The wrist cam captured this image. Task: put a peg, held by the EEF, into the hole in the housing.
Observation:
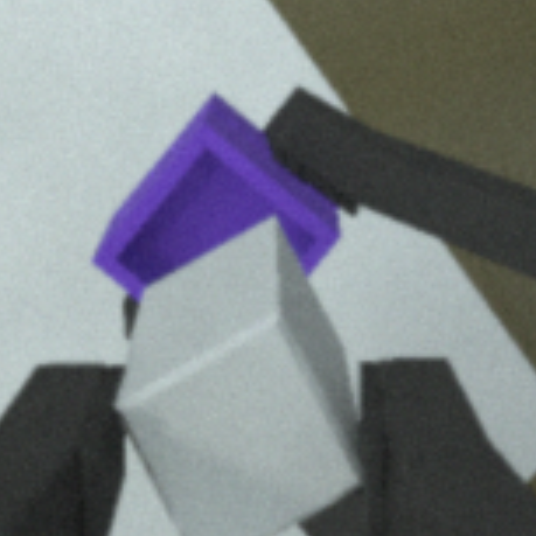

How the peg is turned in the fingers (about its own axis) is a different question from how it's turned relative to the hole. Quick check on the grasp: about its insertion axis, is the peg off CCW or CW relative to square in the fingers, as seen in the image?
CCW

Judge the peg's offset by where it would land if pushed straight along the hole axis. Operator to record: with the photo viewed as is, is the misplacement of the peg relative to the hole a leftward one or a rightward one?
Rightward

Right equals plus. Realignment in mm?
-6 mm

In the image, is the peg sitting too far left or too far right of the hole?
Right

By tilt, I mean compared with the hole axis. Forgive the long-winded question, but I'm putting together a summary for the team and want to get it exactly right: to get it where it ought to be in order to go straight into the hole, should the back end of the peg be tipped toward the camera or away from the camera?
Away

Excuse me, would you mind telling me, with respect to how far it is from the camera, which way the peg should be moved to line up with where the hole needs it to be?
Farther from the camera

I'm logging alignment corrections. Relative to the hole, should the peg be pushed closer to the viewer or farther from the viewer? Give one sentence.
It should be pushed farther from the viewer.

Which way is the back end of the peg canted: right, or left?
It's canted right.

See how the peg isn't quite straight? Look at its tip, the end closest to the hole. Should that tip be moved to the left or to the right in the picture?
Right

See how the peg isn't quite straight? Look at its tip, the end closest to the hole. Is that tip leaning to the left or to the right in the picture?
Left

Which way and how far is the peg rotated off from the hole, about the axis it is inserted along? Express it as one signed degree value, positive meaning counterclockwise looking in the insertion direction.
-22°

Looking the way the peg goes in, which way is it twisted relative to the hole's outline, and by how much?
Clockwise, 22°
